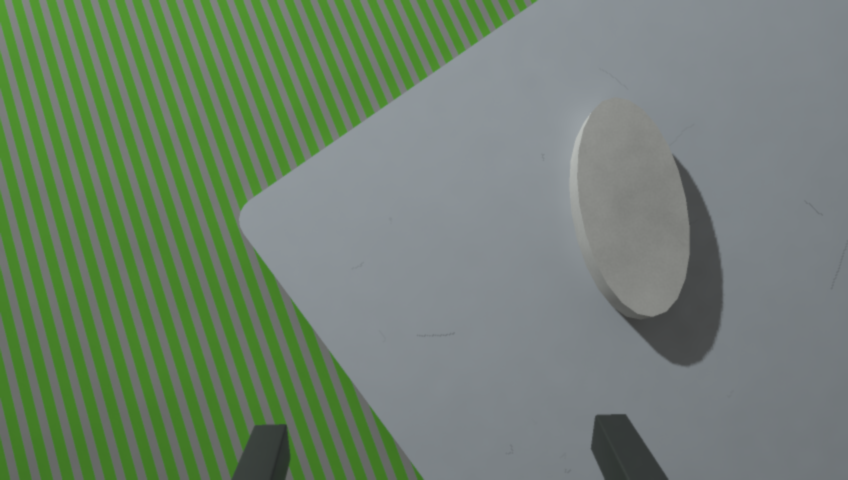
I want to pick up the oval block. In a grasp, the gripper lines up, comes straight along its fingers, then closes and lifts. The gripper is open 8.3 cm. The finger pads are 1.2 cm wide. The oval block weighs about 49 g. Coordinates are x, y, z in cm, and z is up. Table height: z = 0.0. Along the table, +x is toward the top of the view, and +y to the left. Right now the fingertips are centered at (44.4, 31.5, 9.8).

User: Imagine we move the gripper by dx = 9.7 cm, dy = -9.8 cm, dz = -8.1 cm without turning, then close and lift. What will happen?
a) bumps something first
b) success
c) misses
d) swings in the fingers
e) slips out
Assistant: c

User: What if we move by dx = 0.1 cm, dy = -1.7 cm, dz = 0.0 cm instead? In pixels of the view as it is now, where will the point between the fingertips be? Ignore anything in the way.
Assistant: (502, 433)

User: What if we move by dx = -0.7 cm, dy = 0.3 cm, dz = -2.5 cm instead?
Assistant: (428, 450)

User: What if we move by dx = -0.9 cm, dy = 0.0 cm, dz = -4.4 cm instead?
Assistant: (434, 452)
